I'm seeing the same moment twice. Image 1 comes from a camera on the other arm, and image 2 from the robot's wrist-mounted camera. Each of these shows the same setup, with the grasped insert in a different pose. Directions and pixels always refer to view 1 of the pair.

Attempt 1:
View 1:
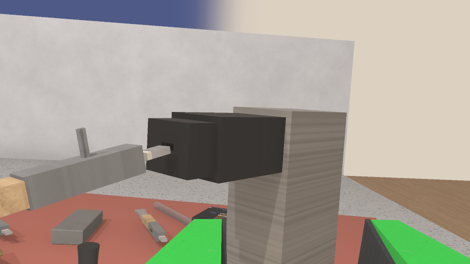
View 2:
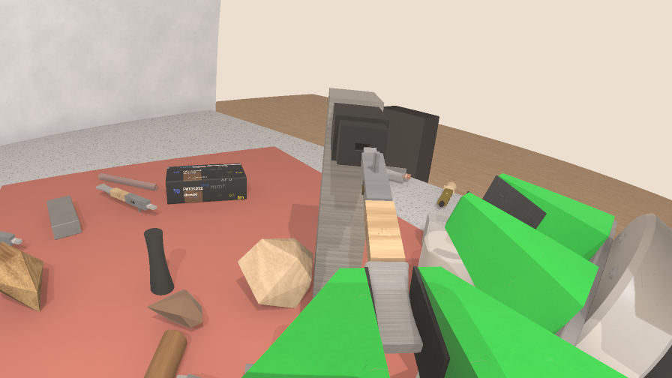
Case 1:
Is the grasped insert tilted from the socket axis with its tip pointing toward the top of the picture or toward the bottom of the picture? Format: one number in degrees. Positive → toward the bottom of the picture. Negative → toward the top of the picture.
-10.0
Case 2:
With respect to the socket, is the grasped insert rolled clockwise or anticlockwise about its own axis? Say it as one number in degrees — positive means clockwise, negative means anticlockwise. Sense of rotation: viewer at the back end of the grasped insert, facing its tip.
-3.7
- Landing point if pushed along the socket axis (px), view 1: (172, 148)

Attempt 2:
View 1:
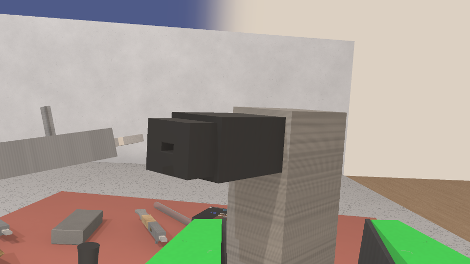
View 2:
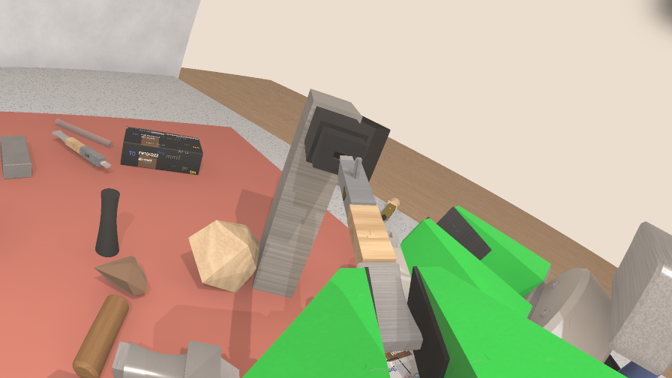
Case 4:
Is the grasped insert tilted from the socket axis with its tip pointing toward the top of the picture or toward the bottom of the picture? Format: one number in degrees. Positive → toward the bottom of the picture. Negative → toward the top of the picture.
-5.7
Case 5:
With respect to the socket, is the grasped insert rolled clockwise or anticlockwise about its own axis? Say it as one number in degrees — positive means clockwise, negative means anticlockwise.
-14.2
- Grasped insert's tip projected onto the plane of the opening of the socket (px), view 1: (167, 137)
